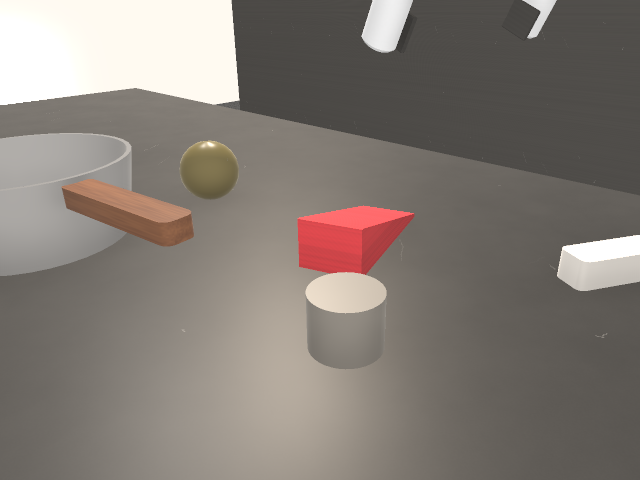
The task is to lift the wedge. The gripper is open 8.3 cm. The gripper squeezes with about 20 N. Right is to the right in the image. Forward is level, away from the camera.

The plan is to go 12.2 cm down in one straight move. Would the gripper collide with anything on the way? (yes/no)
yes
